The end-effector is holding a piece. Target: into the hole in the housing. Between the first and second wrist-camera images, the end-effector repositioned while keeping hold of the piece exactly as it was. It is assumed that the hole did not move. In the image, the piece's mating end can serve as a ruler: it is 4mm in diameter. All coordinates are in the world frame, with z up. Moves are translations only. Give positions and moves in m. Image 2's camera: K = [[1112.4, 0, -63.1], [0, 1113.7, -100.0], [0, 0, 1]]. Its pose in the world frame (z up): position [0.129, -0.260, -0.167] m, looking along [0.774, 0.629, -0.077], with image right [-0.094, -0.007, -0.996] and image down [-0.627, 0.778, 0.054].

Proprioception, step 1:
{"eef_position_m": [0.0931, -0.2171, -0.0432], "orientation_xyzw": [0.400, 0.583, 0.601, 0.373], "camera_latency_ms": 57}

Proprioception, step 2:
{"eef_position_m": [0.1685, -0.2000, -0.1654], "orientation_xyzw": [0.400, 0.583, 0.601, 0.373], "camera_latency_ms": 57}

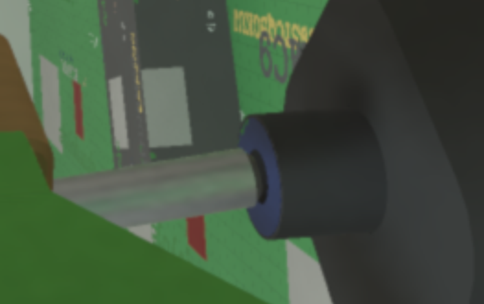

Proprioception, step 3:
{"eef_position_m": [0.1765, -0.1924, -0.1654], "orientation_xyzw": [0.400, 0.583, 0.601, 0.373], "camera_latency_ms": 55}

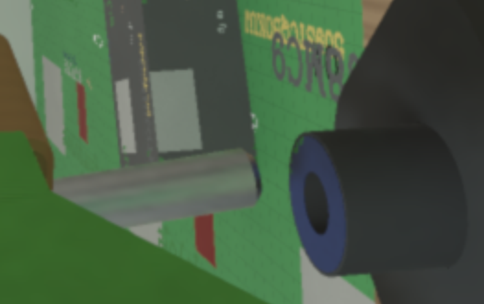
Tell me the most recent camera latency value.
55 ms

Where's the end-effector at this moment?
[0.1765, -0.1924, -0.1654]

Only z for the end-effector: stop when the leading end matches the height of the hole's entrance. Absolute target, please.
[0.1765, -0.1924, -0.1695]
